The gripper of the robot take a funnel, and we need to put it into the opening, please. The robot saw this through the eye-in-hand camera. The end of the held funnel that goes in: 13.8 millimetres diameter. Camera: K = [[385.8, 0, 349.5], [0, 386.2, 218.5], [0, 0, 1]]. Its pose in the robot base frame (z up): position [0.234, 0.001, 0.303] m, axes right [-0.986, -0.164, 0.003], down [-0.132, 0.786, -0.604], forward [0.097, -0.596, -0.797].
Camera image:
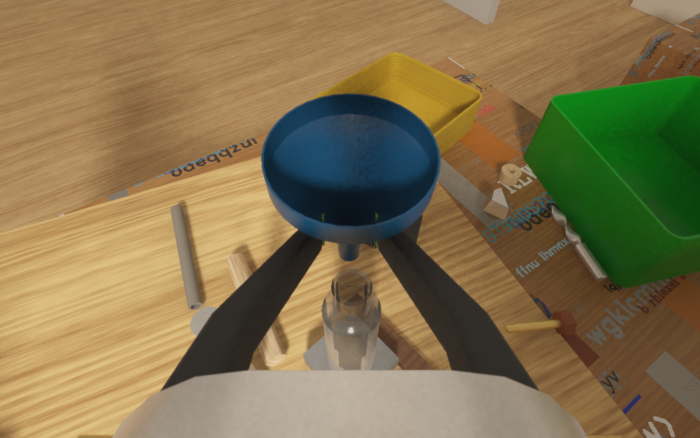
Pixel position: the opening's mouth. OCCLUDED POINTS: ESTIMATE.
[351, 286]
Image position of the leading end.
[349, 251]
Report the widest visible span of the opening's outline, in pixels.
32 px
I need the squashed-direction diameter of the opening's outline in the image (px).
29 px
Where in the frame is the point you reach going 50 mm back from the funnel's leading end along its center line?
[350, 193]
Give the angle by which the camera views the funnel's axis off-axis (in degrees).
28 degrees
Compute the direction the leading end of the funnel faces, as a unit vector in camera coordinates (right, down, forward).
[-0.01, 0.54, 0.84]
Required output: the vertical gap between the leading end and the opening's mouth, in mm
6 mm
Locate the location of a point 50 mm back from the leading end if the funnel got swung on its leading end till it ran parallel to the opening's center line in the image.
[349, 186]
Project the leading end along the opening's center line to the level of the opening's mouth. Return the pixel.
[349, 258]
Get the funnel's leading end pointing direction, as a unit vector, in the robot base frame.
[0.02, -0.07, -1.00]
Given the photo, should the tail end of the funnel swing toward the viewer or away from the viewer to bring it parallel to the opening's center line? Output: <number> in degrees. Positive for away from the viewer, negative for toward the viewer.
4
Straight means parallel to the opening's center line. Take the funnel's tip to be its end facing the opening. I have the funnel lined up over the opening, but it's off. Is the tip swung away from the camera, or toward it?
Away from the camera.
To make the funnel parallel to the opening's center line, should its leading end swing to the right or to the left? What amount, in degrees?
right, 1 degree
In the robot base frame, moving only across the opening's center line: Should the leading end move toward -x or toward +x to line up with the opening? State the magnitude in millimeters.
-x, 4 mm
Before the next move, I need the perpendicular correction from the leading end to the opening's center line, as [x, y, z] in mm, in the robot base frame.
[-4.1, 16.2, 0.0]
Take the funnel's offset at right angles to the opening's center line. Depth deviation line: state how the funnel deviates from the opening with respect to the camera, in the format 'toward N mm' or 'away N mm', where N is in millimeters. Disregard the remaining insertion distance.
away 17 mm
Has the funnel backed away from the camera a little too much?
Yes
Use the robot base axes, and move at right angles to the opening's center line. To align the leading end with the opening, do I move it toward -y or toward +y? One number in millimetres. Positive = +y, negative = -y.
16
